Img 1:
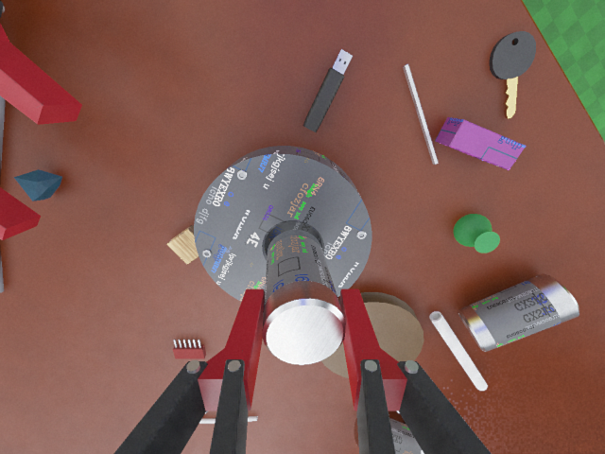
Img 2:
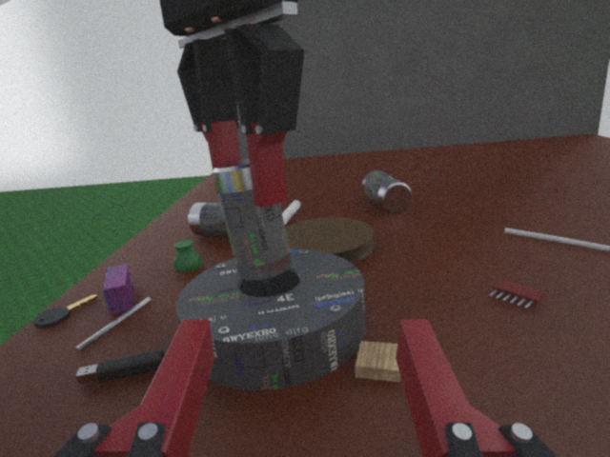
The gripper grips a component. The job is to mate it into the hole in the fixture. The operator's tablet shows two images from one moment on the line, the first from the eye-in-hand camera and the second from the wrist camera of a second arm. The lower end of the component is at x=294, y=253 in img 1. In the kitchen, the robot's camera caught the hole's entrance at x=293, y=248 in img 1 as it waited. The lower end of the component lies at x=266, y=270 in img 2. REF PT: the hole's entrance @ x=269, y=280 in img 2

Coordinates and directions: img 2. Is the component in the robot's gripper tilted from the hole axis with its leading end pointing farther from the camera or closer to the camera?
Closer
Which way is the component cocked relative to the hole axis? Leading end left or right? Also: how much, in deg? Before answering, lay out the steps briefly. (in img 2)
Leading end at x=266, y=270
50 mm back along its center line: x=250, y=203
If it were straight, that would be at x=256, y=204
The difference has a component of 5.9 px left
At about 1.48 px/mm, that's 5.9 / 1.48 = 4.0 mm
Its rear end leans asin(4.0 / 50) = 5° that way, so its leading end points right
So: Right, 5 deg
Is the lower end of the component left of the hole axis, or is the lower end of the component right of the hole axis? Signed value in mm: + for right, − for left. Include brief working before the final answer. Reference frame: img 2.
Leading end at x=266, y=270, hole at x=269, y=280
Gap along the axis ≈ 8.2 mm
Pushed straight in, it lands at x=267, y=280
Its miss has a component of 2.1 px left
Scale that way ≈ 1.39 px/mm
Offset = 2.1 / 1.39 = 1.5 mm
So: -1.5
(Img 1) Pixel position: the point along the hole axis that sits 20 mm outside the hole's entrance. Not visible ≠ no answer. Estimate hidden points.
x=291, y=263
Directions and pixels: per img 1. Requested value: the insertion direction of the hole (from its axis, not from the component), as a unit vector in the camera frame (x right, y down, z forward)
[0.02, -0.42, 0.91]
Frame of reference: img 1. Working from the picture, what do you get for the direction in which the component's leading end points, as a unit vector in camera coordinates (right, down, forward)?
[-0.09, -0.39, 0.91]
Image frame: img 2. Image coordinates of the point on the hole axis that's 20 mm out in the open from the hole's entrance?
x=266, y=255
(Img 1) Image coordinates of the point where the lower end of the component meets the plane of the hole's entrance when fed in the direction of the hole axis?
x=295, y=247
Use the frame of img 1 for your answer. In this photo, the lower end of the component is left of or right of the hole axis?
Right
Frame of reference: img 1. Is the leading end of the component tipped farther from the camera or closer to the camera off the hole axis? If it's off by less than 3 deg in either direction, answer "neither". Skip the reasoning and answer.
neither
